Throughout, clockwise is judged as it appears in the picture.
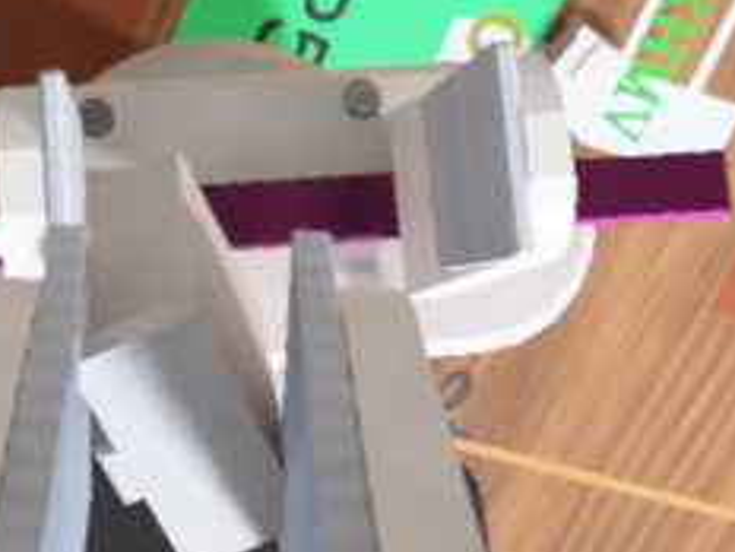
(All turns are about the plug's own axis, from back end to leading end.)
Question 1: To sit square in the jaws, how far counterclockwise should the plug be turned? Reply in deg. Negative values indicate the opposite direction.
-26
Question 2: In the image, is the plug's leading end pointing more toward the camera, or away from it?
Away
